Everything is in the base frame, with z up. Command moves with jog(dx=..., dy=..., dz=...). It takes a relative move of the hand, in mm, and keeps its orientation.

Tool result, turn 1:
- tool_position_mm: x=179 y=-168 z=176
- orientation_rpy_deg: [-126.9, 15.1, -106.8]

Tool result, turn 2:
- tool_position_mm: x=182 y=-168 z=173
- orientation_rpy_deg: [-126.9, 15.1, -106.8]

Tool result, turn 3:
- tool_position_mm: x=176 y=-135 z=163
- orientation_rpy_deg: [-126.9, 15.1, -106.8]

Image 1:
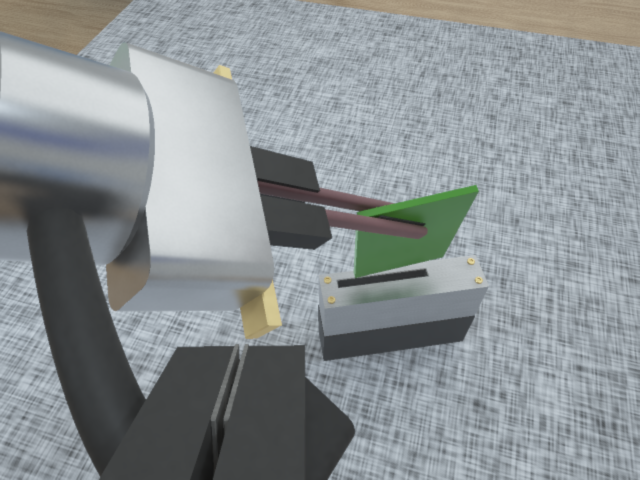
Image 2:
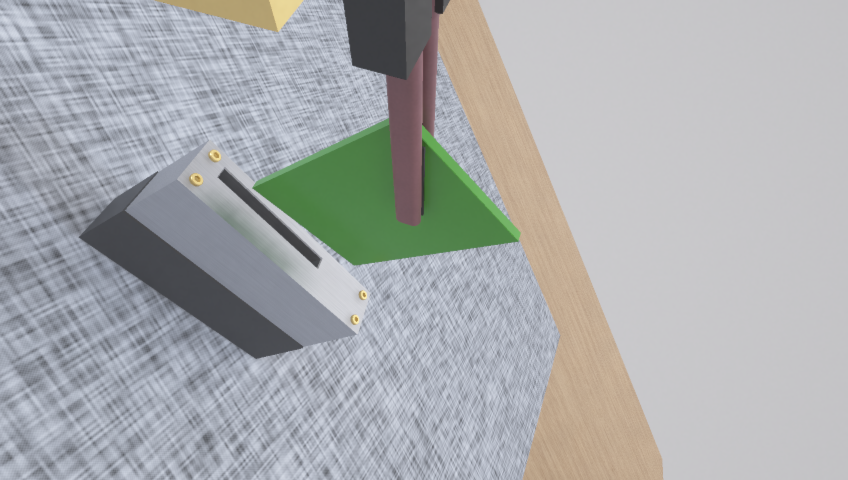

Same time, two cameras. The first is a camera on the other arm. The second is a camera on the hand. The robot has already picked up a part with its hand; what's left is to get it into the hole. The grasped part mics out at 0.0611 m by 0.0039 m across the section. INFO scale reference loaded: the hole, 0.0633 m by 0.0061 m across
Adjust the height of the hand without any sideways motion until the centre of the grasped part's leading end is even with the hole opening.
jog(dx=0, dy=0, dz=-14)

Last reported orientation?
[-126.9, 15.1, -106.8]

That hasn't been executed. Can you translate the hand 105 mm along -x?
jog(dx=-105, dy=0, dz=0)
